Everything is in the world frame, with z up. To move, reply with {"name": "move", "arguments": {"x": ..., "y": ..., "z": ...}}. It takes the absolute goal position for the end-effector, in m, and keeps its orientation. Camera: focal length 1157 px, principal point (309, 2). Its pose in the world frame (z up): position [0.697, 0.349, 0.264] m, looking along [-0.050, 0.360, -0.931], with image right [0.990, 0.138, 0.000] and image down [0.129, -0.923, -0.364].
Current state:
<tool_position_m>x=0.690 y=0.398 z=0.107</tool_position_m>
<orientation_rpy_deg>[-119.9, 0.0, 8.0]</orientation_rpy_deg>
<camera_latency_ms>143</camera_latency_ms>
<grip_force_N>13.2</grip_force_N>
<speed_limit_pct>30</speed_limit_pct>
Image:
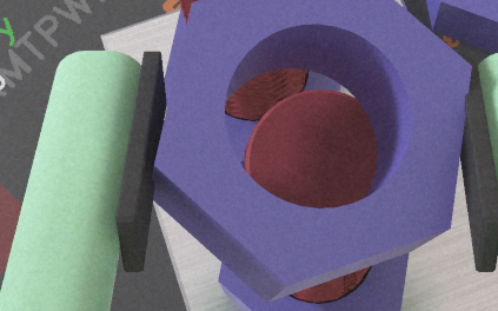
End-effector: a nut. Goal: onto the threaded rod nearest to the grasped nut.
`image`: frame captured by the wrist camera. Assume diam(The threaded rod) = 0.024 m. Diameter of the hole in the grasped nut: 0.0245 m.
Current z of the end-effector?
0.107

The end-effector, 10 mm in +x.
{"name": "move", "arguments": {"x": 0.700, "y": 0.398, "z": 0.107}}

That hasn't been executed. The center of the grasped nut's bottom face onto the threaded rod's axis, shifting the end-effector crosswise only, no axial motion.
{"name": "move", "arguments": {"x": 0.694, "y": 0.398, "z": 0.107}}
